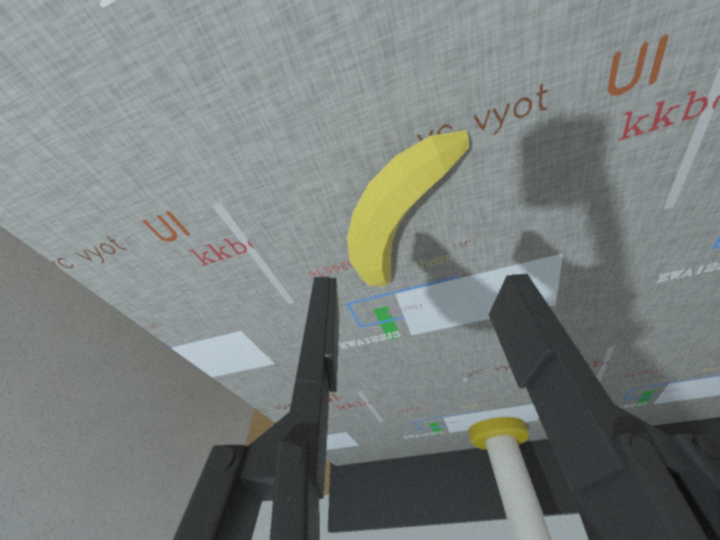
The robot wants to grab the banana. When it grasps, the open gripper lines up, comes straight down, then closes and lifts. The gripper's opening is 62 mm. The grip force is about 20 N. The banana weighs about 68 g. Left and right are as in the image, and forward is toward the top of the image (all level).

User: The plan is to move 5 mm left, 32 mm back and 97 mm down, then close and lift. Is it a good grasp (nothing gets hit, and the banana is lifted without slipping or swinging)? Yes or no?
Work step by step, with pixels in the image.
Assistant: Open fingertips: (337, 224) and (427, 223)
Their height above the table: 10 mm
Way in: clear.
The fingers overlap it by 18 mm from their tips.
Width at the pads: 38 mm
Once gripped, the pads press on it about 5° from head-on.
Weight: about 68 g
Center of mass: (386, 220), 10 mm horizontally from the middle of where it's gripped
The pads can hold that.
Answer: Yes

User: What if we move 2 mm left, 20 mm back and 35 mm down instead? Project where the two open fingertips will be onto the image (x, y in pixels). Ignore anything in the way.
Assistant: (337, 273) and (457, 271)

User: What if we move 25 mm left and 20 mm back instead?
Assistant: (282, 329) and (425, 326)

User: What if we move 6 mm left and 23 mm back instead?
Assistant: (326, 332) and (466, 330)

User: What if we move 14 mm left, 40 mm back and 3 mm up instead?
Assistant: (311, 360) and (443, 358)

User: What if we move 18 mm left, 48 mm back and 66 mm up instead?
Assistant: (284, 538) and (466, 533)

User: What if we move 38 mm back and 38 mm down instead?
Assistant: (343, 292) and (453, 290)

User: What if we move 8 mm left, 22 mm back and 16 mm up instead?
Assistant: (320, 366) and (474, 363)

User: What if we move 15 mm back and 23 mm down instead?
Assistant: (341, 282) and (470, 280)
